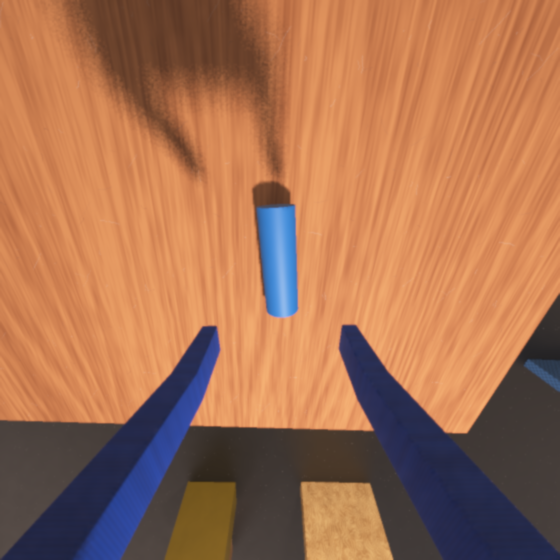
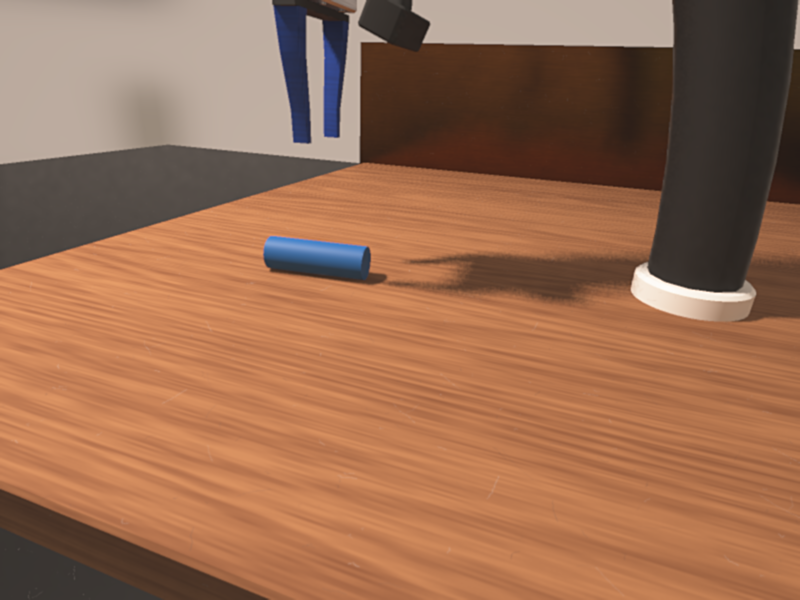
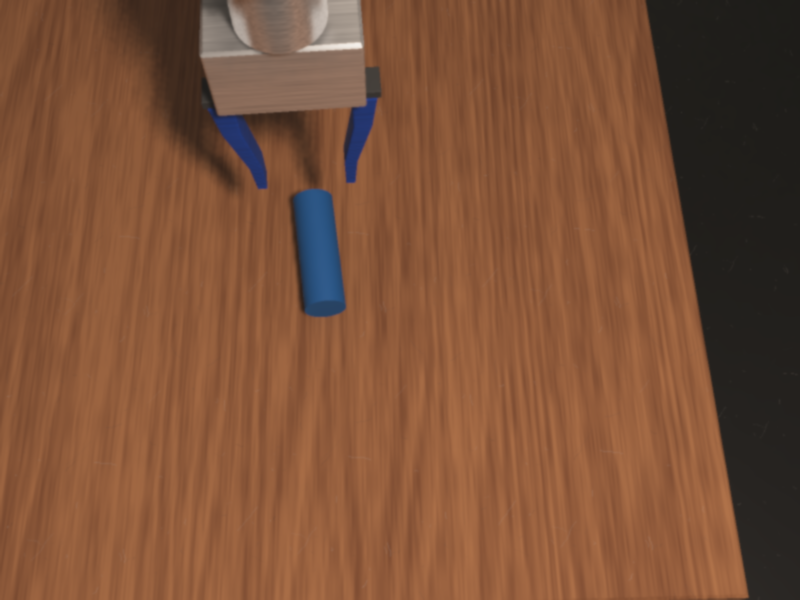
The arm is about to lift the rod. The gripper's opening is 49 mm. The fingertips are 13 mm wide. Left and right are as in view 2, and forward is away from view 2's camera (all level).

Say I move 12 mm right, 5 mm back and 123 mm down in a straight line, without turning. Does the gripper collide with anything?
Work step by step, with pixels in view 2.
Path of the gripper's tip: (317, 139) to (334, 284)
Height above the table: 115 mm to -8 mm
After 116 mm, a finger hits the table at (325, 288).
Answer: Yes
